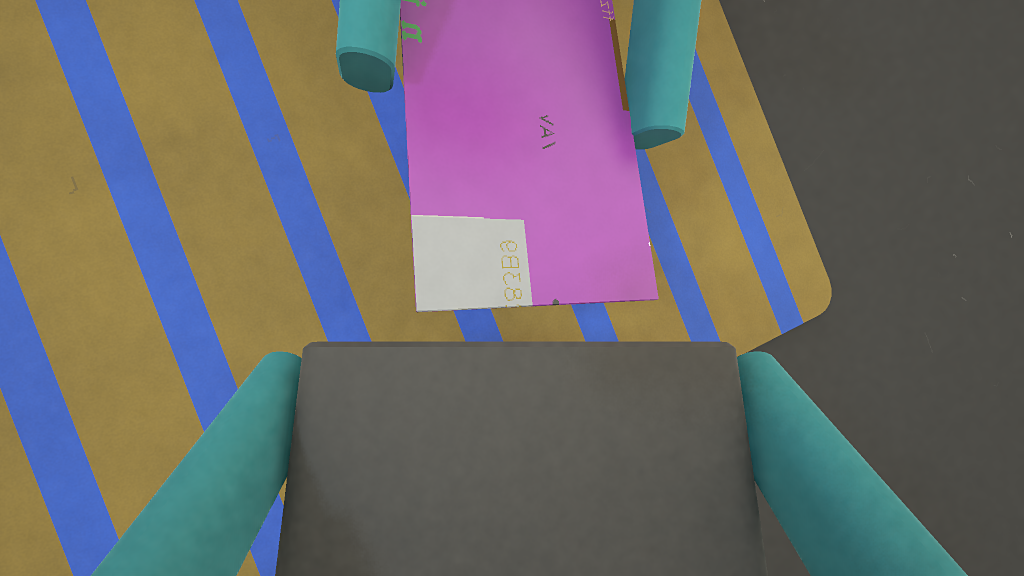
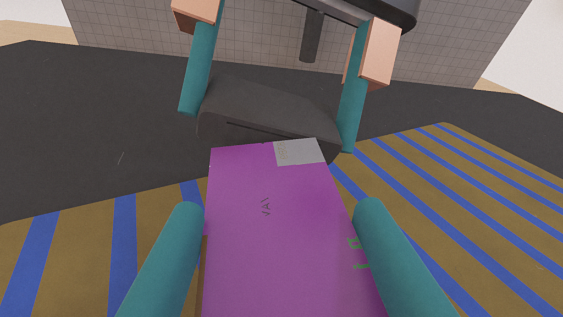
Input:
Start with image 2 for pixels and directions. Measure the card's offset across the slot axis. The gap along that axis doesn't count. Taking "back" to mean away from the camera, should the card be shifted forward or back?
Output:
back

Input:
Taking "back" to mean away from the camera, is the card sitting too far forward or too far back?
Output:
too far forward

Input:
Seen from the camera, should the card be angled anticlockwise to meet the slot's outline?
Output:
No

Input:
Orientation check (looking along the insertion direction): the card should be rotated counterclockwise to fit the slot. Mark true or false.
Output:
False

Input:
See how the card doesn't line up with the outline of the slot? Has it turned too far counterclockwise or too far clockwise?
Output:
counterclockwise

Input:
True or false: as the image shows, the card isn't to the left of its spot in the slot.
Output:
False

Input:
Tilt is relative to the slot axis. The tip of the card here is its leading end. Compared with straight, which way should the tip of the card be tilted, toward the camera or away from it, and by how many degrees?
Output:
Toward the camera, 2.8°

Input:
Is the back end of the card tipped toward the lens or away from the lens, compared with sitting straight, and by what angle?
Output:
Toward the lens, 2.8°

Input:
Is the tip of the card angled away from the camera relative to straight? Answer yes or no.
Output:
yes

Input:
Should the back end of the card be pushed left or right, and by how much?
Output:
Left, 6.4°

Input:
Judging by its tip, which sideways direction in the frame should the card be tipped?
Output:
Right
